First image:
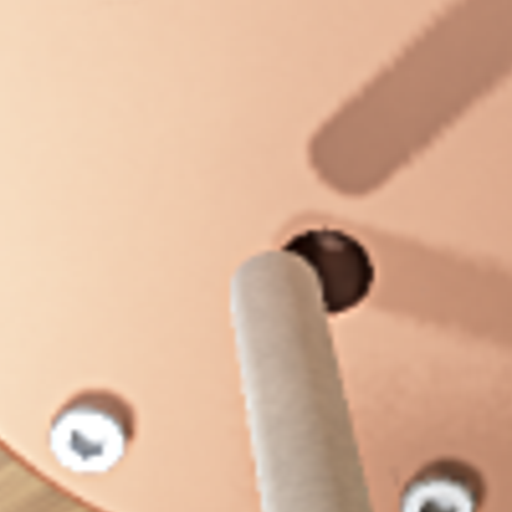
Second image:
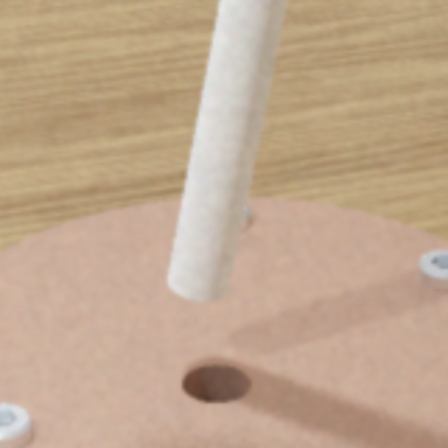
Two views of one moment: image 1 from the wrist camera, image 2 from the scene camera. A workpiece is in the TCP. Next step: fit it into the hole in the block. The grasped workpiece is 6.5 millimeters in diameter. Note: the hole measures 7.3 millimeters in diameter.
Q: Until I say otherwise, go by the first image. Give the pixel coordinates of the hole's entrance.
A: (324, 272)
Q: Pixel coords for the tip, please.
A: (274, 291)
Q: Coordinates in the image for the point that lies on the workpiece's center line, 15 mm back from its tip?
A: (294, 391)
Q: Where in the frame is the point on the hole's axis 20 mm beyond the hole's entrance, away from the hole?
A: (307, 412)
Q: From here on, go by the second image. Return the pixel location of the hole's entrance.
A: (216, 383)
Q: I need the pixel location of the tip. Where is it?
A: (198, 284)
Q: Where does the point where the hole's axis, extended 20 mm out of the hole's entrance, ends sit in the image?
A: (217, 215)
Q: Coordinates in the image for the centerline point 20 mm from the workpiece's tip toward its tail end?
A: (231, 115)
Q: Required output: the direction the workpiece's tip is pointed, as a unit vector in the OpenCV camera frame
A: [-0.17, 0.90, 0.40]
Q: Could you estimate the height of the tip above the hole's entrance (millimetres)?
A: 9
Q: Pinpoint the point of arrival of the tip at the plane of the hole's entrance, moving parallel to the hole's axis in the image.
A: (198, 362)
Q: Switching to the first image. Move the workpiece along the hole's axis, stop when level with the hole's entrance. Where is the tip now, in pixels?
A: (284, 230)
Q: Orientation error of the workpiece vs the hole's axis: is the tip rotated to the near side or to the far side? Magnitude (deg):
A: 4.2 degrees to the far side
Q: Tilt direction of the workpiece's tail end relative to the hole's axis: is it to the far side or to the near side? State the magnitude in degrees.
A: 4.2 degrees to the near side
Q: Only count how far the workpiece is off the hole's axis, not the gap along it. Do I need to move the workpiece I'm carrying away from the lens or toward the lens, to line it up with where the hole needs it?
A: I need to move it away from the lens.
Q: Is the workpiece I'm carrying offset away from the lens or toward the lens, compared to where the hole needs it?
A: It's offset toward the lens.
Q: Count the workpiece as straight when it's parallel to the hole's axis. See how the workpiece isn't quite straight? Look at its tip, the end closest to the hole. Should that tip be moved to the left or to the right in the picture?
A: Right
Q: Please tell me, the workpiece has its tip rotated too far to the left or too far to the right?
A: Too far to the left.
